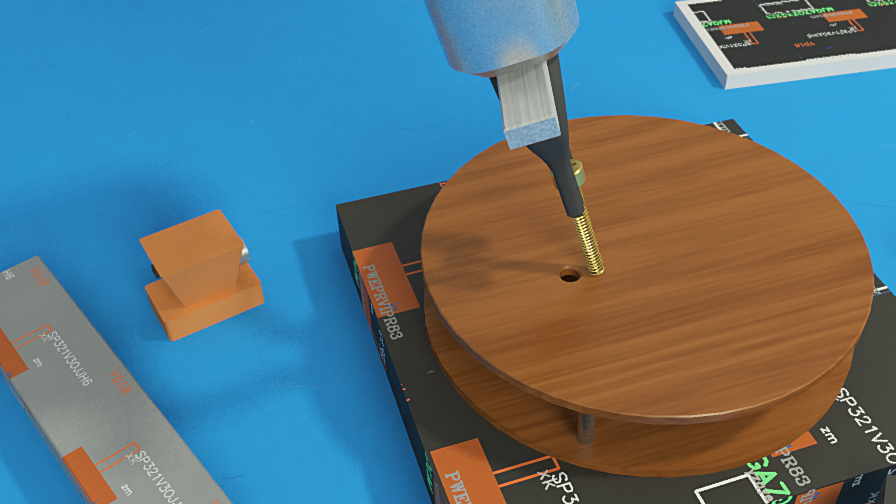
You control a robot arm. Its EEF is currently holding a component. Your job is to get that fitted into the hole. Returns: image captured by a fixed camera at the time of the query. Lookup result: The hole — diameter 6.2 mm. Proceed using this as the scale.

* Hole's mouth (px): (569, 273)
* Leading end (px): (596, 270)
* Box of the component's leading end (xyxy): [589, 265, 604, 275]
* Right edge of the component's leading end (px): (604, 269)
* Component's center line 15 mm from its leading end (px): (585, 233)
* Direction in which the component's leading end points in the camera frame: [0.31, 0.76, 0.57]
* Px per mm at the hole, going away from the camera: 2.2
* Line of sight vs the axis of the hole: 47°
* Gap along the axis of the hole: 0.8 mm
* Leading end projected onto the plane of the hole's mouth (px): (596, 272)

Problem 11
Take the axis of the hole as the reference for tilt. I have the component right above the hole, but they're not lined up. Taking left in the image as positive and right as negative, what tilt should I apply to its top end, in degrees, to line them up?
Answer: -17°

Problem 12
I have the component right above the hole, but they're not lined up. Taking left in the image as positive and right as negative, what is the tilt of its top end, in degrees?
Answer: 17°

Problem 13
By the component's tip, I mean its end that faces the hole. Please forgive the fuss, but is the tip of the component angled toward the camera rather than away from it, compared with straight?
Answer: Yes

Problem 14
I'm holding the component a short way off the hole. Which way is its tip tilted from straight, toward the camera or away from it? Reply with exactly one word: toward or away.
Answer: toward
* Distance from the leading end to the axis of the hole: 8.4 mm
